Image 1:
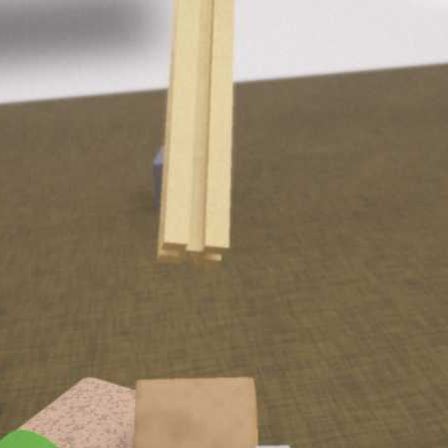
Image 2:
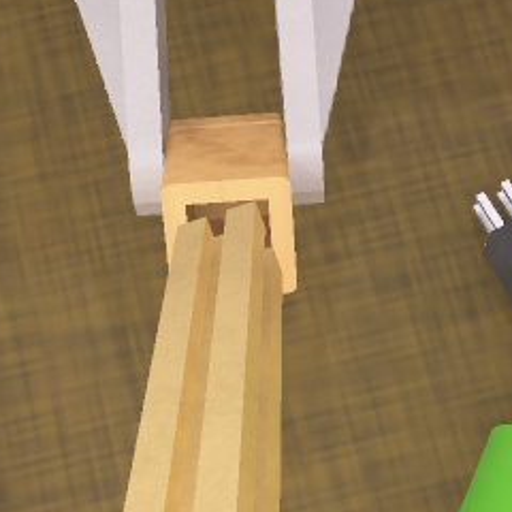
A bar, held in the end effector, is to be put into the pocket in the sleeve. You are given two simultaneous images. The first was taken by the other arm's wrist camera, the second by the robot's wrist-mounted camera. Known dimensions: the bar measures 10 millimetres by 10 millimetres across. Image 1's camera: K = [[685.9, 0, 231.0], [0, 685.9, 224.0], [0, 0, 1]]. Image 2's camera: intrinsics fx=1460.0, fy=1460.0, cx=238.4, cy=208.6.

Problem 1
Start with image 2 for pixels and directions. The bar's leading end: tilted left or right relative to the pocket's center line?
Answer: right
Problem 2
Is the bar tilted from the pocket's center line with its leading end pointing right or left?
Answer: right
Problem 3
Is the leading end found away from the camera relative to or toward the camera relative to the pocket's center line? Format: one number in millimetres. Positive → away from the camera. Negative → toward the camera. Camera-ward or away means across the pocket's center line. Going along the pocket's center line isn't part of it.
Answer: -7.8
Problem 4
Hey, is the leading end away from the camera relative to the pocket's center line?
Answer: no
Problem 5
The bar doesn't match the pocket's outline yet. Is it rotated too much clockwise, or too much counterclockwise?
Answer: It's rotated too much counterclockwise.
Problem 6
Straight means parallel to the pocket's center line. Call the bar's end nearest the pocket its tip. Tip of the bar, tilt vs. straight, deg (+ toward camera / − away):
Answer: -2°
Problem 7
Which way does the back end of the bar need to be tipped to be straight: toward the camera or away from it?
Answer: The back end needs to be tipped away from the camera.
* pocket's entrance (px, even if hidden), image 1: x=199, y=389
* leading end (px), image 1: x=191, y=255
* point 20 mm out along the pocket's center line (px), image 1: x=200, y=270
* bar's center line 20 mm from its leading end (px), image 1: x=196, y=143
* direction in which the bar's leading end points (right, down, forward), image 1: [-0.02, 0.93, -0.37]
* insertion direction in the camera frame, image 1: [0.01, 0.91, -0.40]
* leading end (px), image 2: x=230, y=249
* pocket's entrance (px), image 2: x=229, y=239
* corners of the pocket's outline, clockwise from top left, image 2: x=185, y=204, x=268, y=198, x=273, y=273, x=192, y=279
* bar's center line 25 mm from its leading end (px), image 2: x=221, y=342
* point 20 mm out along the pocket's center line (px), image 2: x=230, y=307
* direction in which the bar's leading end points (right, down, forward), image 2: [0.03, -0.37, 0.93]
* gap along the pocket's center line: 19.8 mm
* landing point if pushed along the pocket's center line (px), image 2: x=230, y=186
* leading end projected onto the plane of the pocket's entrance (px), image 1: x=190, y=380
